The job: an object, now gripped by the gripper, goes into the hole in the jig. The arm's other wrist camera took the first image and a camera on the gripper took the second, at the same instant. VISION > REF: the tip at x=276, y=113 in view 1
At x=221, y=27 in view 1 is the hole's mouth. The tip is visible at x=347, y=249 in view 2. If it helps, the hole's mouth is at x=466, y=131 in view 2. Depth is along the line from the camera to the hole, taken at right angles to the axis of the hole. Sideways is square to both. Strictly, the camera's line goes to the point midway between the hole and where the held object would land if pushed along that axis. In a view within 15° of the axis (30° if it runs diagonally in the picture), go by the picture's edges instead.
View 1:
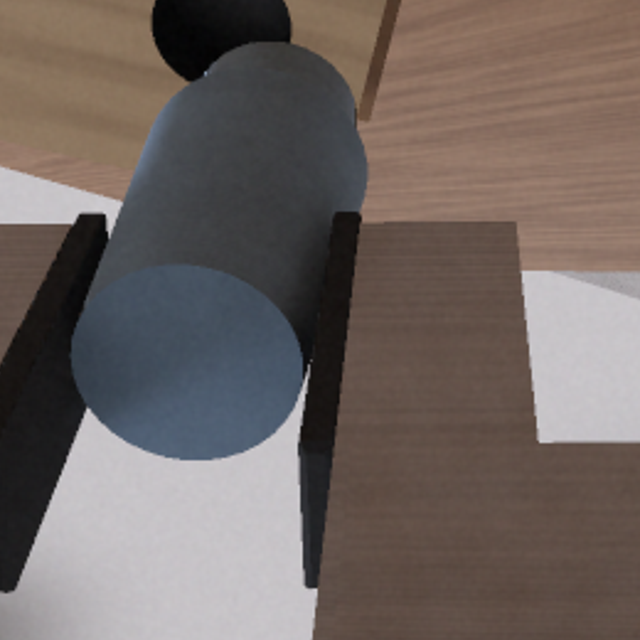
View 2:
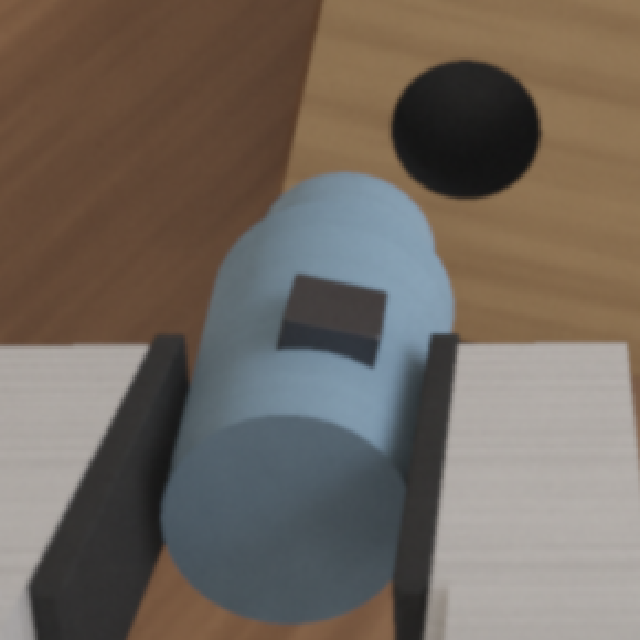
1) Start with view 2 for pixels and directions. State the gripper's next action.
Move the object 8.9 mm right and 3.1 mm closer to the camera. Then slide it straight in.
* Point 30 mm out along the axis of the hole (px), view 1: x=161, y=155
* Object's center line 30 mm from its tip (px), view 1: x=210, y=300
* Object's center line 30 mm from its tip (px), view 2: x=303, y=452
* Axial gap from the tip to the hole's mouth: 24.2 mm
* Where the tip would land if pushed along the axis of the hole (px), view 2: x=374, y=143
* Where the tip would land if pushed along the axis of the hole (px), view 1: x=306, y=16
